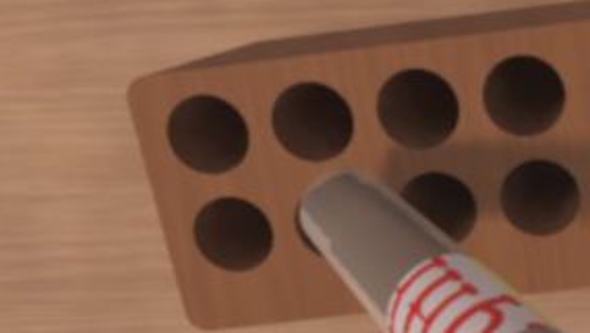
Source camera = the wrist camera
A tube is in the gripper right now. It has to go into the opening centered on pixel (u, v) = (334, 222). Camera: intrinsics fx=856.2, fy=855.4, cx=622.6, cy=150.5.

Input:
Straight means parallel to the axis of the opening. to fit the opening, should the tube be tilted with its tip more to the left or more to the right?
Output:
right

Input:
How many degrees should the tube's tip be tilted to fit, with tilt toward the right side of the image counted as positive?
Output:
33°

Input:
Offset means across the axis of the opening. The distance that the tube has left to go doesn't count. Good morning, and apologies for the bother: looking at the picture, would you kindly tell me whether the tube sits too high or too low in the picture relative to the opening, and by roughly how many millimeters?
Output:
Too high, by 11.0 mm

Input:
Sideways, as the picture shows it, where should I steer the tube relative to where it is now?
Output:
Further left

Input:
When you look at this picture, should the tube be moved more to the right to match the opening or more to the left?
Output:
left

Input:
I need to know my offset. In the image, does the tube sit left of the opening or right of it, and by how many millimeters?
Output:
Right of it, 9.5 mm
